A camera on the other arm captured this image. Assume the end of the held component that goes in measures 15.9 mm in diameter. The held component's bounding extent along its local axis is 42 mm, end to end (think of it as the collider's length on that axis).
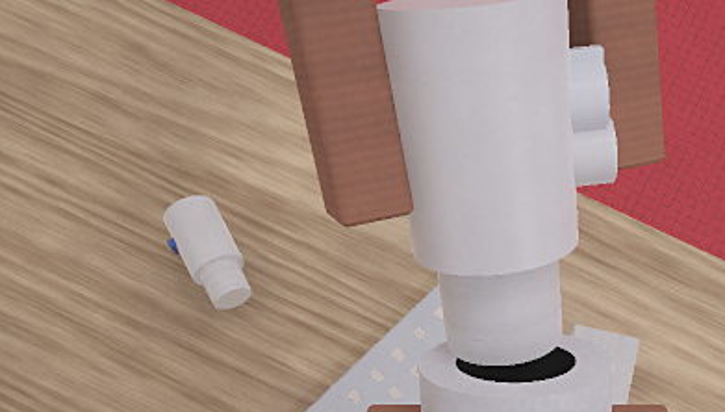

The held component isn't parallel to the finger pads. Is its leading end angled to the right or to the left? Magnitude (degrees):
1° left

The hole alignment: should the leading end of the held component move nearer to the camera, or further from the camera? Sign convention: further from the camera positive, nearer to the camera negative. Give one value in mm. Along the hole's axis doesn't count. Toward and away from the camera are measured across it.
-3.7

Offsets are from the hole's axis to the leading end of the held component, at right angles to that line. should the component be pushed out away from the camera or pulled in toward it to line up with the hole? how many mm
pulled in toward the camera, 3.7 mm

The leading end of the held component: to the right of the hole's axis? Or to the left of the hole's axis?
left

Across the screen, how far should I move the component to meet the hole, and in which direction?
1.4 mm to the right

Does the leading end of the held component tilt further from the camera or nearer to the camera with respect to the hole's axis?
further

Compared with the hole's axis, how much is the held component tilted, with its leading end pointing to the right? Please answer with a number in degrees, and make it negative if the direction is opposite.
4
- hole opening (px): (515, 360)
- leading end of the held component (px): (505, 340)
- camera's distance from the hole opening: 11.7 cm
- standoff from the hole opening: 1.6 mm
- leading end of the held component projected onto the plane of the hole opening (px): (505, 351)
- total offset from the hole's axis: 3.9 mm
